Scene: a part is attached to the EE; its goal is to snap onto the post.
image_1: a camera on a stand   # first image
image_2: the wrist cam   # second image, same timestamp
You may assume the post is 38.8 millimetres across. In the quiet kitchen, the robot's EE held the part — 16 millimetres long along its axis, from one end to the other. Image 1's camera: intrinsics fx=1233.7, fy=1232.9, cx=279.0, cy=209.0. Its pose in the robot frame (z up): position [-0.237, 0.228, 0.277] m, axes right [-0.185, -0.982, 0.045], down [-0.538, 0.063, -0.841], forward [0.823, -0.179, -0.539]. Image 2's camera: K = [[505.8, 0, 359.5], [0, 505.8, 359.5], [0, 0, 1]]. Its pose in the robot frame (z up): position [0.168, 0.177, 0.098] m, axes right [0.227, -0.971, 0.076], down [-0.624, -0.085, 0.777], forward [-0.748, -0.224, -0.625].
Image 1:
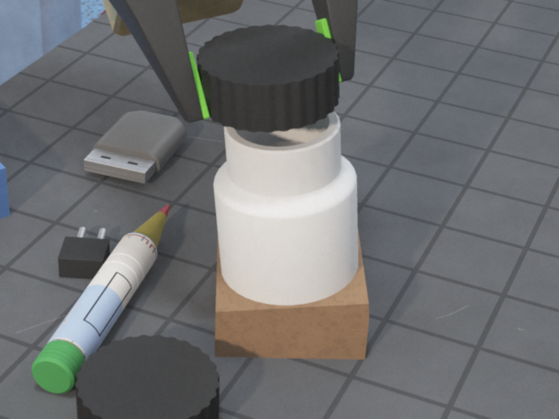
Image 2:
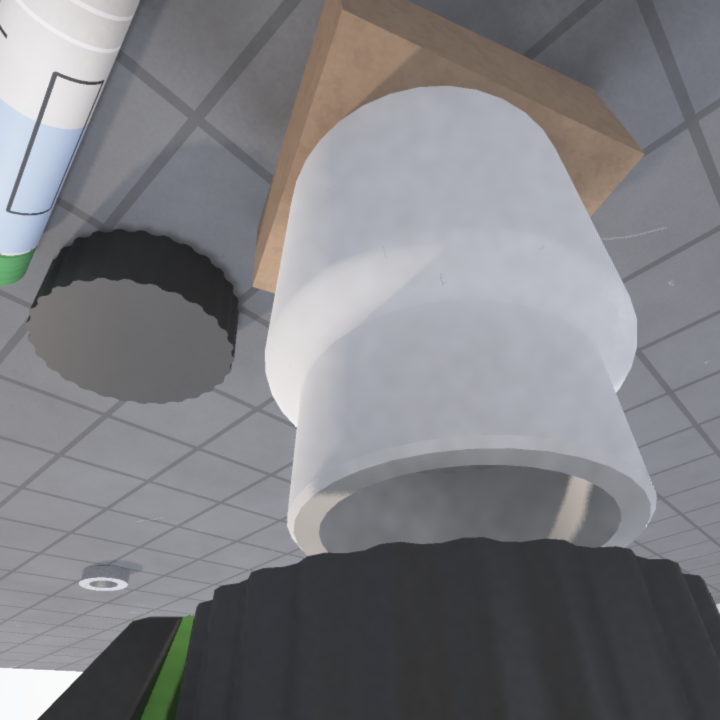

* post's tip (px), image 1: (281, 122)
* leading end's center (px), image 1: (269, 99)
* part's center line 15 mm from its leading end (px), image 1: (267, 57)
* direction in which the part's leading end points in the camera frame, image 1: [0.03, 0.84, 0.53]
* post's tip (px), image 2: (464, 537)
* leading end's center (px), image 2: (440, 630)
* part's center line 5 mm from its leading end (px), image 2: (447, 692)
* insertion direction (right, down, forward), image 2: [0.01, -0.76, 0.65]
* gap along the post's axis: 9.5 mm
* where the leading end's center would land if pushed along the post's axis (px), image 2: (432, 533)
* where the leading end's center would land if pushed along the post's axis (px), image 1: (271, 124)
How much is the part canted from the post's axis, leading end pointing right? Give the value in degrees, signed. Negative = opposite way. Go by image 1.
-1
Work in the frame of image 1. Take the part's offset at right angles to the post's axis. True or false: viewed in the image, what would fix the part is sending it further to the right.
True
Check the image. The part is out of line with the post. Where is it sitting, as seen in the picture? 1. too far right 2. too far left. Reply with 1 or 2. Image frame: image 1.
2
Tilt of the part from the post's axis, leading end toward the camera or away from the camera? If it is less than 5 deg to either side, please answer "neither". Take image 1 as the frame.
neither
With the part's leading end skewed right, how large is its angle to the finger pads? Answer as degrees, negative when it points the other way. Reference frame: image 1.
-1
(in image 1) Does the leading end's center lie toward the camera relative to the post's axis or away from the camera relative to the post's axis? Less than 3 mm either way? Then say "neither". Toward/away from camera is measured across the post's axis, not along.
neither
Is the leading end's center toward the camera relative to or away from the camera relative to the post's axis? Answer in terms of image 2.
toward
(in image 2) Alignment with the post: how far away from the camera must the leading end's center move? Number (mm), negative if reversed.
1.5
